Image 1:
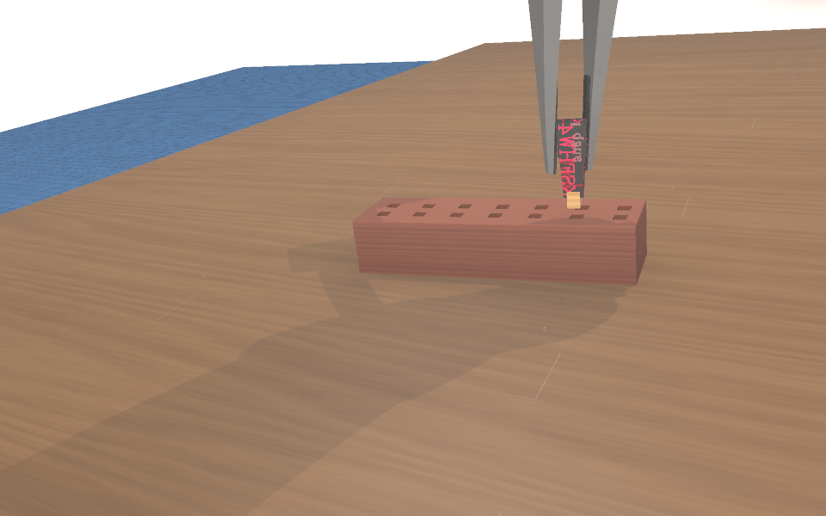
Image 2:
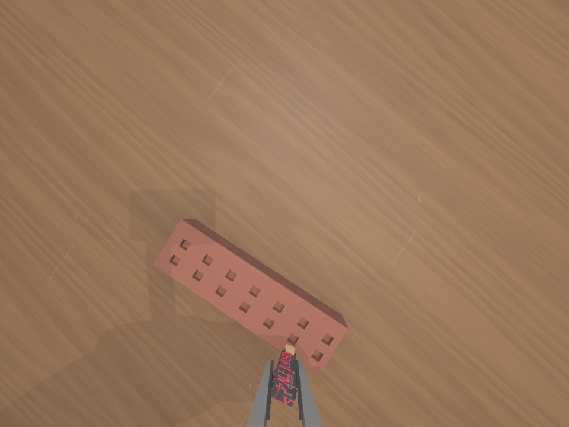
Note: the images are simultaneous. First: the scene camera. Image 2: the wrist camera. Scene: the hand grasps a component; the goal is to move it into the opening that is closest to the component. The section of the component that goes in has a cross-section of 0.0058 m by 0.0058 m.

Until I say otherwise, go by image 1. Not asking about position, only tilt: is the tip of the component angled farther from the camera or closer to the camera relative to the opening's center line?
Farther

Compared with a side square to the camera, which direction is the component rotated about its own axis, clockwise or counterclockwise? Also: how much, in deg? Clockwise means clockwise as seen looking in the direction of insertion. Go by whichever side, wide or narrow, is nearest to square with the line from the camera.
Can't tell exactly from this view: somewhere between 12.0 degrees clockwise and 24.0 degrees counterclockwise. A closer look or another angle would help.

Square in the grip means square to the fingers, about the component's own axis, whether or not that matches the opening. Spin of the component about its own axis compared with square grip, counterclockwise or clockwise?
Clockwise

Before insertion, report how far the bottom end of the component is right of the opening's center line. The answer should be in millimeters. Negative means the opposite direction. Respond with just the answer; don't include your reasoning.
-1.0

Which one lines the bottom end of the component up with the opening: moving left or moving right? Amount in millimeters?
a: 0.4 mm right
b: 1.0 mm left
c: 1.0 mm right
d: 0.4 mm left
c

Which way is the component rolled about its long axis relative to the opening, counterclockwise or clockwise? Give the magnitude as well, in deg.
Unclear from this view: probably between 9.0 degrees clockwise and 19.0 degrees counterclockwise. I'd look again from closer, or from another side.

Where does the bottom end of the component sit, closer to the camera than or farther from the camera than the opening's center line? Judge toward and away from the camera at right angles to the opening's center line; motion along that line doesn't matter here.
Closer

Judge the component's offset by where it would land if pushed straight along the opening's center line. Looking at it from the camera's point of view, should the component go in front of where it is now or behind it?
behind
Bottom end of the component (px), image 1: (574, 205)
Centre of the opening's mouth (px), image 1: (576, 216)
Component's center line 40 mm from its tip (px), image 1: (571, 123)
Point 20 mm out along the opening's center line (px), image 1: (575, 175)
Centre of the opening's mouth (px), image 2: (292, 339)
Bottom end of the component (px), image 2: (288, 349)
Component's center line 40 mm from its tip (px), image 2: (282, 395)
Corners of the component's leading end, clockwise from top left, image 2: (286, 343), (294, 347), (290, 354), (283, 350)
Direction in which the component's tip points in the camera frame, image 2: [0.09, -0.10, 0.99]
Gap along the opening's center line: 6.9 mm
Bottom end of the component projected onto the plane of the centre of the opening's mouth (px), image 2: (289, 344)
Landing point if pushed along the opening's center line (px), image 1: (574, 219)

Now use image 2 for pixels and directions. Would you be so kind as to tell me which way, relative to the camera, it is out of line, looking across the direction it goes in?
Away from the camera
